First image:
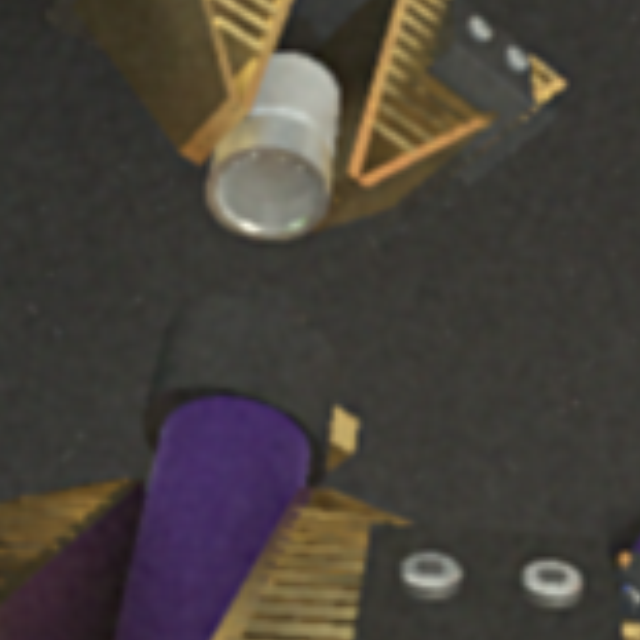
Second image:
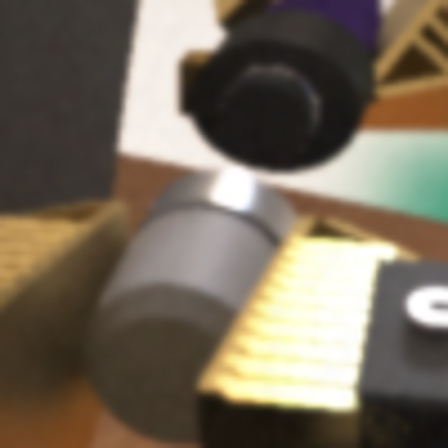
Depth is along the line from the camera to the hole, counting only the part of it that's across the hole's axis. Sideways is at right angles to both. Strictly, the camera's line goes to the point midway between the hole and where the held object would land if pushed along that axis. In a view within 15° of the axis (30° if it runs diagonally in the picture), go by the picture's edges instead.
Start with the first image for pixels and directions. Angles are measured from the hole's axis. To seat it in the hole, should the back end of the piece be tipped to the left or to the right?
right
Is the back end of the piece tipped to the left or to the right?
left
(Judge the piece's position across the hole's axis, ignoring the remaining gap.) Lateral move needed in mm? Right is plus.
-1 mm
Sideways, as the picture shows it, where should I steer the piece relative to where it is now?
Further left
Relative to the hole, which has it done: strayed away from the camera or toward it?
toward
